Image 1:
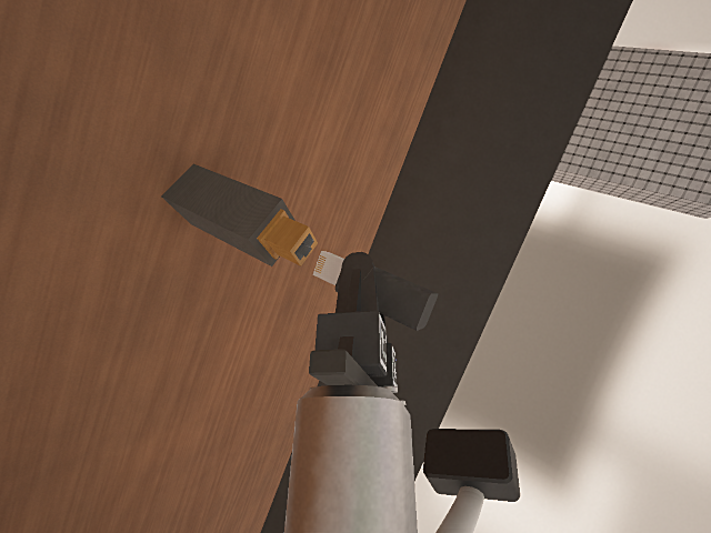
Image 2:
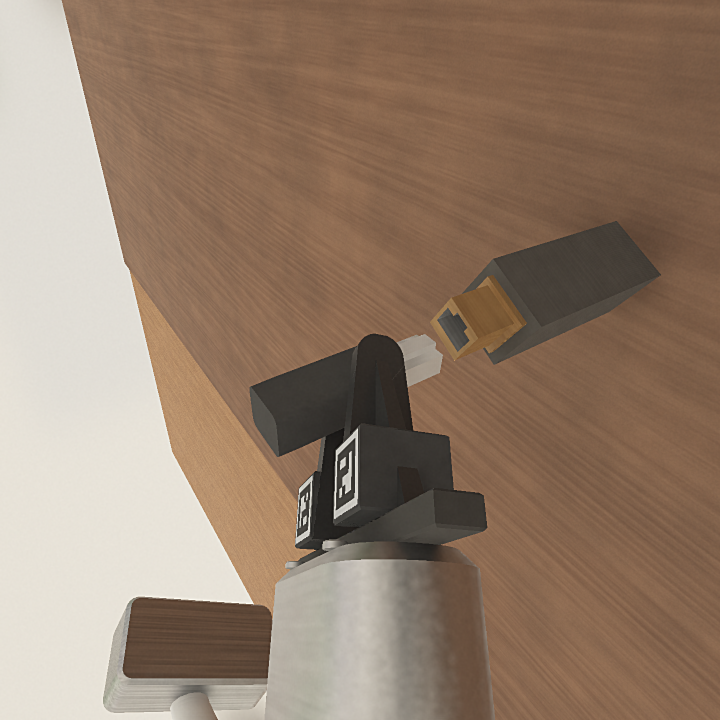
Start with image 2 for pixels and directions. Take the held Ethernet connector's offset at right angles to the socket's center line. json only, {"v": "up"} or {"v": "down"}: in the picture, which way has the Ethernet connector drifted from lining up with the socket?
{"v": "down"}
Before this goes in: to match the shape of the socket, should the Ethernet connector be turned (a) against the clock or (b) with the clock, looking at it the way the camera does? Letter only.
b
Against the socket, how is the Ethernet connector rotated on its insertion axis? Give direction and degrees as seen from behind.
Anticlockwise 28°
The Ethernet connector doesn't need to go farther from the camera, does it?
Yes, it does.
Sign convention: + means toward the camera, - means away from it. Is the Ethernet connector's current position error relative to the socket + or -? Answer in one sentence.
The error is +.
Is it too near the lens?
Yes
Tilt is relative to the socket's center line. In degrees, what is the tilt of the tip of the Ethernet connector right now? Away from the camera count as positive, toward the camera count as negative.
-2°
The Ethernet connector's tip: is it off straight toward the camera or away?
Toward, by 2°.
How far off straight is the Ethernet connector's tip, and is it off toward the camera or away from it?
2°, toward the camera
